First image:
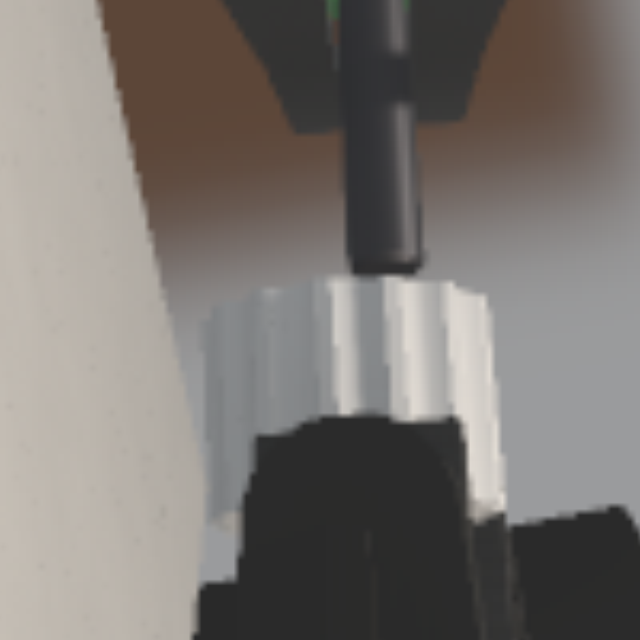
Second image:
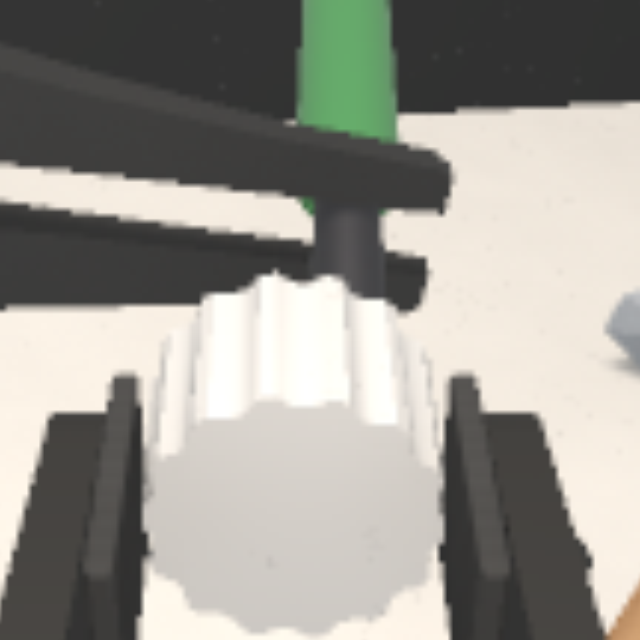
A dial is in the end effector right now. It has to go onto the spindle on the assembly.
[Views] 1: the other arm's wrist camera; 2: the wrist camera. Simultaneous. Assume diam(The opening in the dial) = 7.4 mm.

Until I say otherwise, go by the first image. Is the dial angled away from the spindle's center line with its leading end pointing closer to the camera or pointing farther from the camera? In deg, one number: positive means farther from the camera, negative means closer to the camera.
-2
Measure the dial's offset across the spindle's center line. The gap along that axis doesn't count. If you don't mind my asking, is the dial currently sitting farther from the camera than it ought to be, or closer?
closer
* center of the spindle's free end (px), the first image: (386, 271)
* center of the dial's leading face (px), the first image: (345, 317)
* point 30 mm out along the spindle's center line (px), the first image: (405, 599)
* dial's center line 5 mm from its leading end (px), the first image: (348, 372)
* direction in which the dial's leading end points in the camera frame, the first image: [-0.05, -0.96, 0.26]
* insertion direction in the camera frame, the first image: [-0.04, -0.96, 0.29]
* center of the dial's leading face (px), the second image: (292, 393)
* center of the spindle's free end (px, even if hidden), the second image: (349, 331)
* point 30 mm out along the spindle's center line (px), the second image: (351, 554)
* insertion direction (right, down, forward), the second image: [0.03, -0.59, 0.81]
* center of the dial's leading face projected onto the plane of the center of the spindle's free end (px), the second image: (293, 357)
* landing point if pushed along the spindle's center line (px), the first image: (342, 257)
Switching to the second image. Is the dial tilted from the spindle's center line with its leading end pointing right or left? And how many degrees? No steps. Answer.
left, 2°
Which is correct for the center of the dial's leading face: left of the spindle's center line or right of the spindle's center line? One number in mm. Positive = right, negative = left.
-5.1
